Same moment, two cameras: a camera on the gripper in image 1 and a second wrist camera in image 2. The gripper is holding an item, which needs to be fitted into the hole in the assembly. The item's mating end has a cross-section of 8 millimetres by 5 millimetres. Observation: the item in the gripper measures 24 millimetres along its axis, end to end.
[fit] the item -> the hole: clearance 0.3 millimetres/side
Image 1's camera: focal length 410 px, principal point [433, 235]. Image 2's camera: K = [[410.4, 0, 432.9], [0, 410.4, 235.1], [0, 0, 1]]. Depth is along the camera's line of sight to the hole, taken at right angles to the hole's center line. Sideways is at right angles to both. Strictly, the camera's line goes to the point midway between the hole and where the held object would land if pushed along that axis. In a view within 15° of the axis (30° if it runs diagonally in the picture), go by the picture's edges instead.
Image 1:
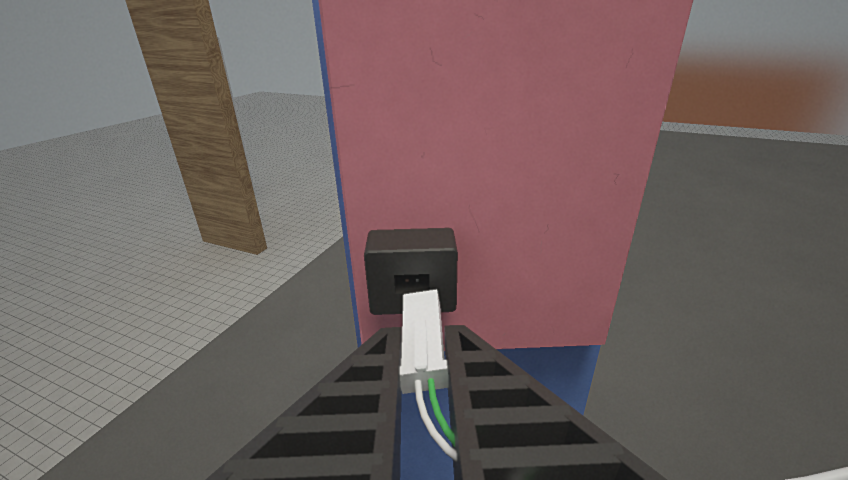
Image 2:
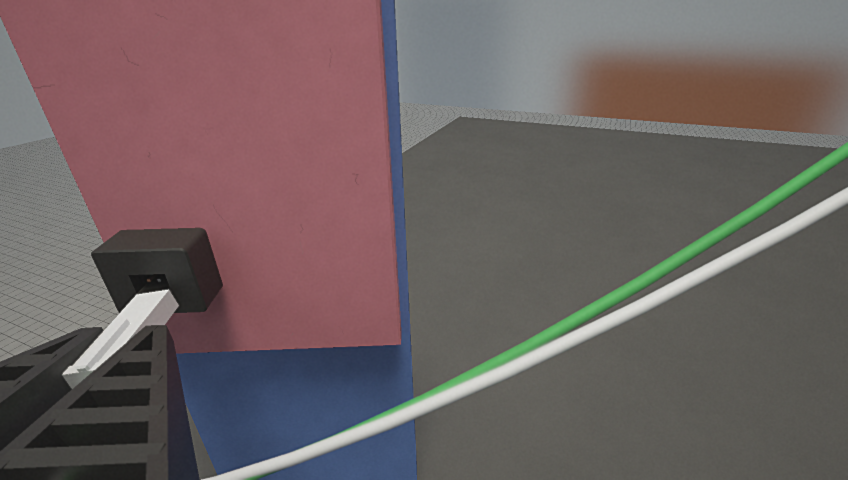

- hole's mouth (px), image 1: [412, 283]
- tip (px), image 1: [422, 299]
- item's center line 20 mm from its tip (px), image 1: [423, 364]
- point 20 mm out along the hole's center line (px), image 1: [412, 342]
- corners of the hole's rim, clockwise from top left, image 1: [394, 275], [429, 273], [429, 292], [395, 293]
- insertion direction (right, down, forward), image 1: [-0.05, -0.48, 0.88]
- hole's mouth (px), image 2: [150, 283]
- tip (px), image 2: [158, 299]
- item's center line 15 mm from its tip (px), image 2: [120, 345]
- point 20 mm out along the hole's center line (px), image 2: [94, 342]
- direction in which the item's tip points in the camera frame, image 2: [-0.04, -0.52, 0.86]
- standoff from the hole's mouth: 2 mm
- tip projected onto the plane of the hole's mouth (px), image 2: [164, 293]
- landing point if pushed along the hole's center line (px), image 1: [421, 293]
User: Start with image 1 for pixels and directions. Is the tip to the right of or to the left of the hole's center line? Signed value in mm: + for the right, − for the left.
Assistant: 2
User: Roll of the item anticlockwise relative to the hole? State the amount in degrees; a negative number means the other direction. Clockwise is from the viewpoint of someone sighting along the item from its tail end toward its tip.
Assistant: 8.4
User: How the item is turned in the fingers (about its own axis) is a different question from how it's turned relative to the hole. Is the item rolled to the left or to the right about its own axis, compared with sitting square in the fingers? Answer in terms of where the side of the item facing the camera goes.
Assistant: left
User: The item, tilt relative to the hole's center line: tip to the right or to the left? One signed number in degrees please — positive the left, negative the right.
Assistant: -0.2
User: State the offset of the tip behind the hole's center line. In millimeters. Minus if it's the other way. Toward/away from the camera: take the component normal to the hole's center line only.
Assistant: 3
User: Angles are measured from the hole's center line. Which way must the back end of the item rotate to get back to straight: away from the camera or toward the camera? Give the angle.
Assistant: Toward the camera, 2.3°
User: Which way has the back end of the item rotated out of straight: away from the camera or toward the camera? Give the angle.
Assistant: Away from the camera, 2.3°
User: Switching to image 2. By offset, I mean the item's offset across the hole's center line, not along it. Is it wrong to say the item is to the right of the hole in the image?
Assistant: No
